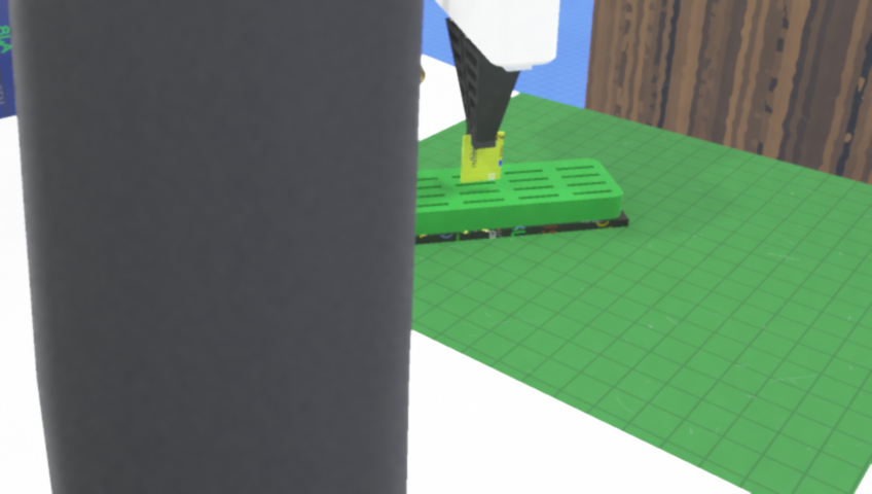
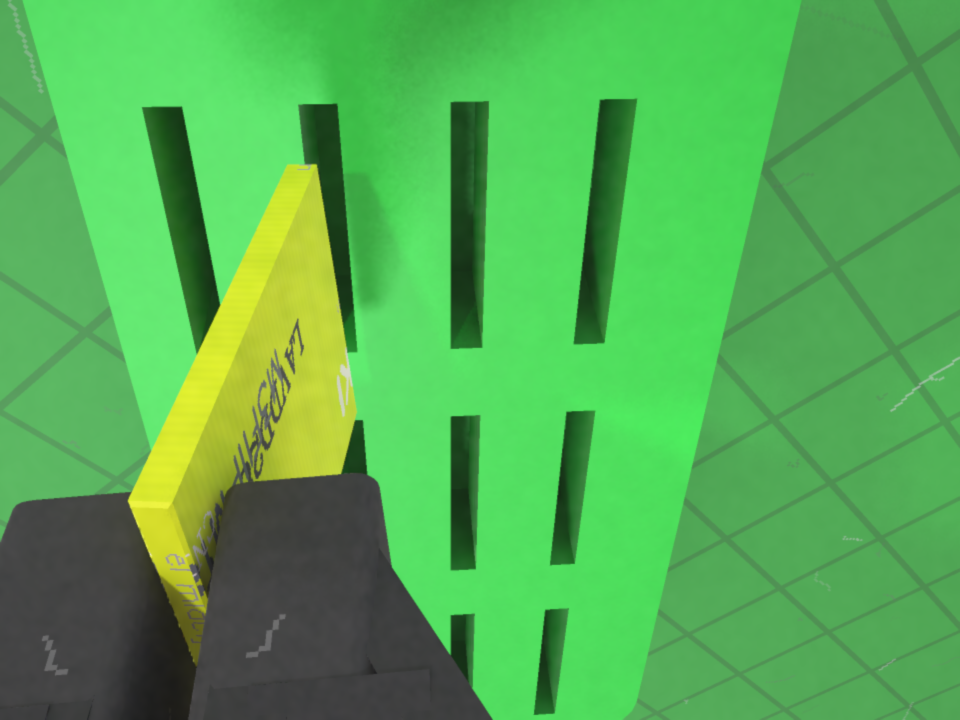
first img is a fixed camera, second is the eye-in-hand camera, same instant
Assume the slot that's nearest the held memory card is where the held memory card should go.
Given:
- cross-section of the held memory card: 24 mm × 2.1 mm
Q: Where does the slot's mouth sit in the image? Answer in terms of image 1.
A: (479, 192)

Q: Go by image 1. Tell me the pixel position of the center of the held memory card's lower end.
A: (480, 180)

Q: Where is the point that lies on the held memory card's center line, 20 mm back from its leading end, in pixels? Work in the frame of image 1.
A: (482, 151)

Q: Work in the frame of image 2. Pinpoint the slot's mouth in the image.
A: (330, 240)

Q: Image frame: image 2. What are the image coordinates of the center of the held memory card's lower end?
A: (326, 299)

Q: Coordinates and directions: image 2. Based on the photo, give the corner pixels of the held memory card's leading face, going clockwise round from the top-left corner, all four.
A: (288, 162), (317, 163), (357, 410), (333, 409)

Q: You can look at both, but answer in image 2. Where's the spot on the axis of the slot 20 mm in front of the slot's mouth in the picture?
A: (319, 397)

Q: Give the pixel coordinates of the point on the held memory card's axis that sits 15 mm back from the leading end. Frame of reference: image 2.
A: (281, 431)

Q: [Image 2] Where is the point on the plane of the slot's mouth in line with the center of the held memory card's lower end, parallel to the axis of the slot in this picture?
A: (330, 242)

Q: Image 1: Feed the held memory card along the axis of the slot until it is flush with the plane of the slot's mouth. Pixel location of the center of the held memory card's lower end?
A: (479, 192)

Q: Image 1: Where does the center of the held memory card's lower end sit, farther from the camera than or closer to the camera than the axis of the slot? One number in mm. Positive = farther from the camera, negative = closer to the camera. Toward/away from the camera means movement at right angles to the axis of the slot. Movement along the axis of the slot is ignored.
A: 0.0

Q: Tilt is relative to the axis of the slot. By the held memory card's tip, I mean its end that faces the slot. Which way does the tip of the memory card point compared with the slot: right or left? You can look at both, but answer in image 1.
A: Left

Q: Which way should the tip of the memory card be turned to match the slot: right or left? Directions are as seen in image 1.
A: Right

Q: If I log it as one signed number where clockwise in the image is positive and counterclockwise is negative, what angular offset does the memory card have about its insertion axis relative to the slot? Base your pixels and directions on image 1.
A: -3°

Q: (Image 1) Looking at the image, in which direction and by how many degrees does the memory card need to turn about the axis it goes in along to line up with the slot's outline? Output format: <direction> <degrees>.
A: clockwise 3

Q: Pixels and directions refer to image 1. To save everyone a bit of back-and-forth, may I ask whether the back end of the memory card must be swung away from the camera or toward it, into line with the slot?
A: Away

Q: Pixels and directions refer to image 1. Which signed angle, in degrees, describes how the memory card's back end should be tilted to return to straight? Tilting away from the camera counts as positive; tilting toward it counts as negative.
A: +9°
